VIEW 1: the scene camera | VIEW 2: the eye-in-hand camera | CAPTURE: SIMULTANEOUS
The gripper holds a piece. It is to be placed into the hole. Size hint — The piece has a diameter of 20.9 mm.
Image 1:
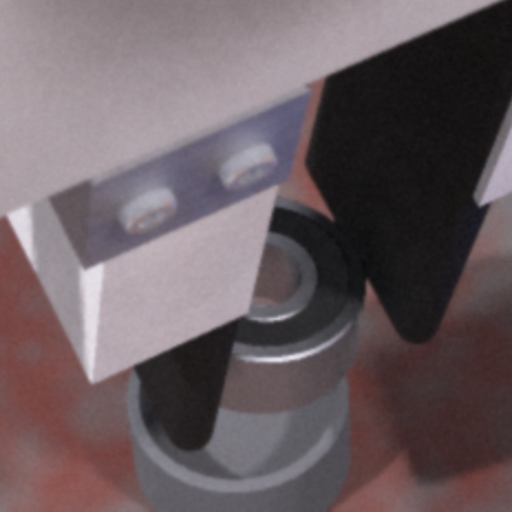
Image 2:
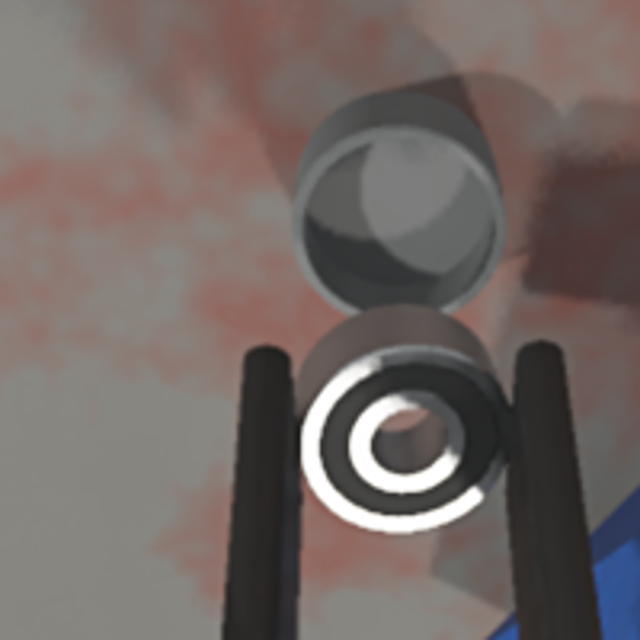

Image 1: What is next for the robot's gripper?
Tilt the piece's rear end 7° to the left and 3° nearer to the camera, pivoting on its leading end. Move the piece 0.24 cm to the left and 0.75 cm further from the camera. Then push it straight in.

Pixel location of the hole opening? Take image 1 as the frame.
(237, 392)

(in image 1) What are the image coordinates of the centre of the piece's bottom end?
(255, 328)

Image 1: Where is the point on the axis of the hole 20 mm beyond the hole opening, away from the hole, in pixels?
(228, 288)

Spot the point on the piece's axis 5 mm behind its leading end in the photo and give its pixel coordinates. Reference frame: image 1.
(259, 298)

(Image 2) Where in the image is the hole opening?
(398, 231)

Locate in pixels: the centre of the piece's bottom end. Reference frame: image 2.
(395, 397)

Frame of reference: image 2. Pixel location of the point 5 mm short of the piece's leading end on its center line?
(402, 422)

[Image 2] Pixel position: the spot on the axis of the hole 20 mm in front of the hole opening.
(402, 312)

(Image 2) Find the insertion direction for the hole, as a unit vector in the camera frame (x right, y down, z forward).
[-0.01, -0.54, 0.84]

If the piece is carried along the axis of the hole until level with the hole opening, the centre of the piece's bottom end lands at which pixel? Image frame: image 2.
(392, 295)

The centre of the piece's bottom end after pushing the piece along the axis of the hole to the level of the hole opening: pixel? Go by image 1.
(264, 450)
